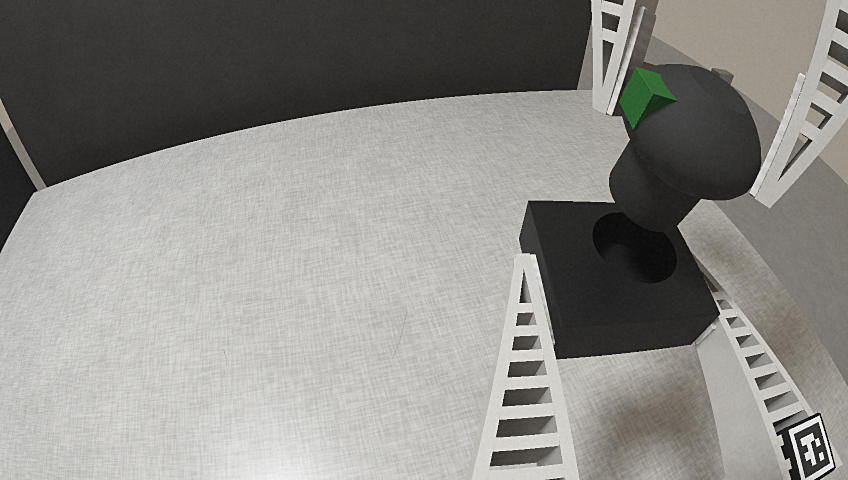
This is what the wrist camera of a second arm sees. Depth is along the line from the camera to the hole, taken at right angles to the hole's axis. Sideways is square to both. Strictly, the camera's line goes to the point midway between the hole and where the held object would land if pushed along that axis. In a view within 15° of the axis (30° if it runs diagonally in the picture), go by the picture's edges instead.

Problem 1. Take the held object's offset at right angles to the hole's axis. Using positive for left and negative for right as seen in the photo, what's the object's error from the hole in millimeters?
+3.8 mm

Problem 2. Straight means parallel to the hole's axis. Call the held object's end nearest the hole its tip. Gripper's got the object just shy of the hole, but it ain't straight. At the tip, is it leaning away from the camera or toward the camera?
Away

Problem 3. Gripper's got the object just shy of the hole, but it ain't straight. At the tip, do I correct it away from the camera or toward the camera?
Toward

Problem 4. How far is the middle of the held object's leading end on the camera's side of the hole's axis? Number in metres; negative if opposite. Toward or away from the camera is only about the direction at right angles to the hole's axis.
-0.0044

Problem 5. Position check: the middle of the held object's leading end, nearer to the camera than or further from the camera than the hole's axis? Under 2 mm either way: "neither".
Further
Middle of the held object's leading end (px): (644, 197)
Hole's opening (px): (635, 245)
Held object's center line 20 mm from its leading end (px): (682, 145)
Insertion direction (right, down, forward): [0.00, 0.68, 0.73]
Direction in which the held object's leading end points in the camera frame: [-0.09, 0.55, 0.83]
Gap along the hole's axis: 0.0124 m
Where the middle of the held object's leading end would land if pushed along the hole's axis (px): (629, 230)
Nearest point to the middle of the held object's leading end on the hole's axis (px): (652, 212)
